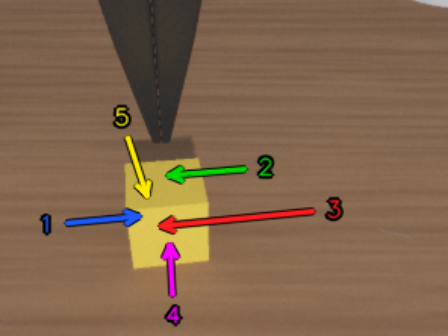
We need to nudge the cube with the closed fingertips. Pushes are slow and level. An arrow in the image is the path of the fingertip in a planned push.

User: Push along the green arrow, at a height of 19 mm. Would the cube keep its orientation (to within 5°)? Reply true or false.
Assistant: false

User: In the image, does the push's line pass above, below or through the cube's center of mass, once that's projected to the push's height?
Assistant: Above it

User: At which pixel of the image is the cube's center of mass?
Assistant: (166, 212)
